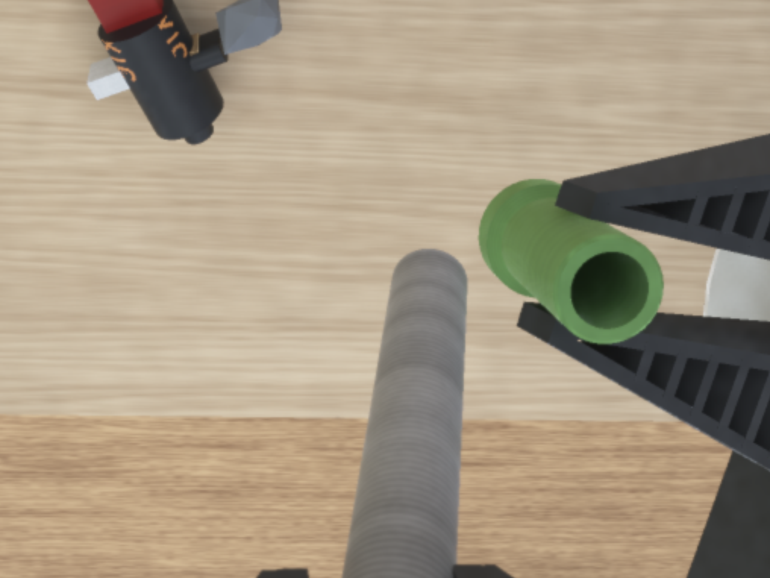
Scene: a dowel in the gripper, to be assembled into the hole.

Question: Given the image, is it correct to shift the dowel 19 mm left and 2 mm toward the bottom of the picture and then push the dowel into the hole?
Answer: Not yet. That move goes the wrong way. Tilt the dowel's tail end 12° right and 16° toward the top of the picture, pivoting on its tip. Shift the dowel 19 mm right and 2 mm toward the bottom of the picture. Then push it straight in.
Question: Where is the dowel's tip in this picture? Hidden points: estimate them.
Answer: (429, 282)
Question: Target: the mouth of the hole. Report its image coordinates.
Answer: (609, 290)
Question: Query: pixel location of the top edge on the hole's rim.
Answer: (611, 251)
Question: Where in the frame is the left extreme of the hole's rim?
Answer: (570, 291)
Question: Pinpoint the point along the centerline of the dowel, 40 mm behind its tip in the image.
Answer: (399, 570)
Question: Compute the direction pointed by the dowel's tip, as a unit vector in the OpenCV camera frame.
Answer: [0.15, -0.44, 0.88]
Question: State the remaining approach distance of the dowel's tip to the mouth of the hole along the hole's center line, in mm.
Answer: 1 mm
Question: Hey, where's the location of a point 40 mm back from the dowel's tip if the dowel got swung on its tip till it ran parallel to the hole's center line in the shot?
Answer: (532, 429)
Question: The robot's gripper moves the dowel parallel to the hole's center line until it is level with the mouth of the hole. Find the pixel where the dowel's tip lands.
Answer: (427, 278)
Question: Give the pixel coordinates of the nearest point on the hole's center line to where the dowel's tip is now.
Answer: (614, 293)
